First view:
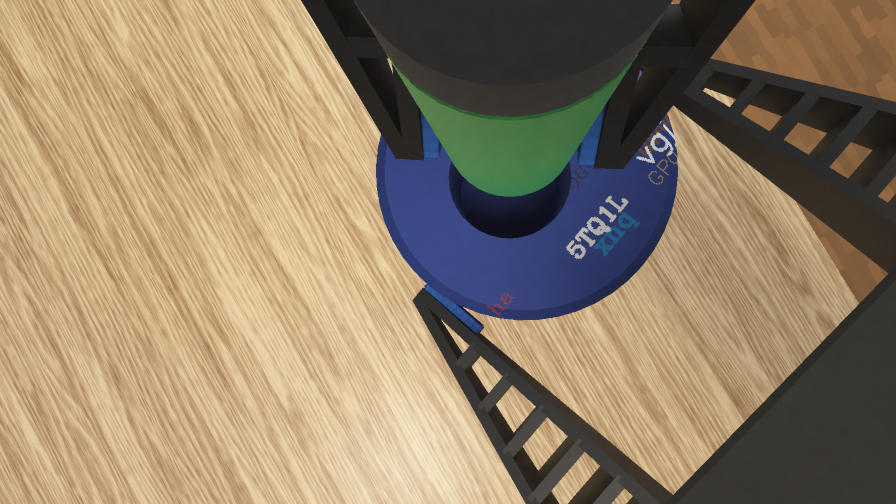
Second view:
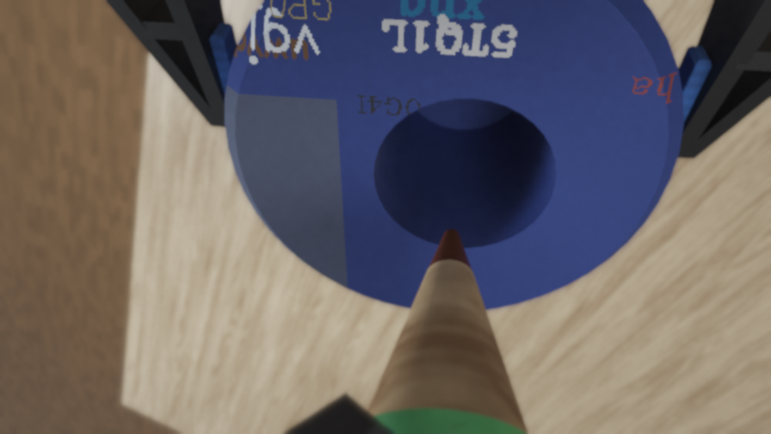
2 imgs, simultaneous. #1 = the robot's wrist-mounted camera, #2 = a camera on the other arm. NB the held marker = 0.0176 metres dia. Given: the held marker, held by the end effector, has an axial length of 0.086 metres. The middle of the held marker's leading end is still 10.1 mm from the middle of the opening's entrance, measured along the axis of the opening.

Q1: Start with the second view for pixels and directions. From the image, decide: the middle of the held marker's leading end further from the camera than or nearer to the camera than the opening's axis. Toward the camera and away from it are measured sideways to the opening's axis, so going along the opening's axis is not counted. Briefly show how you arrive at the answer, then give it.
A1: Leading end at [451, 234], opening at [462, 180]
Gap along the axis ≈ 10.1 mm
Pushed straight in, it lands at [453, 185]
Its miss has a component of 5.2 px further from the camera
Scale that way ≈ 6.1 px/mm
Offset = 5.2 / 6.1 = 0.9 mm
Answer: Further
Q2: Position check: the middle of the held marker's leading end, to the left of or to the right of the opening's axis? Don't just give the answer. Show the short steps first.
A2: Leading end at [451, 234], opening at [462, 180]
Gap along the axis ≈ 10.1 mm
Pushed straight in, it lands at [453, 185]
Its miss has a component of 8.9 px to the left
Scale that way ≈ 7.51 px/mm
Offset = 8.9 / 7.51 = 1.2 mm
Answer: Left
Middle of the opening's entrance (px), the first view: [509, 177]
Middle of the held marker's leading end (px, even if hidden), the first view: [509, 162]
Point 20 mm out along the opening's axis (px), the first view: [510, 162]
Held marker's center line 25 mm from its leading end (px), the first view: [510, 136]
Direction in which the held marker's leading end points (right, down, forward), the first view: [0.10, 0.00, 1.00]
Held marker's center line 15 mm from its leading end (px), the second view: [447, 333]
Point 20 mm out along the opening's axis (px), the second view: [460, 289]
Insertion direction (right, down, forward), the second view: [0.12, -0.62, 0.77]
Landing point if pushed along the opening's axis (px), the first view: [509, 170]
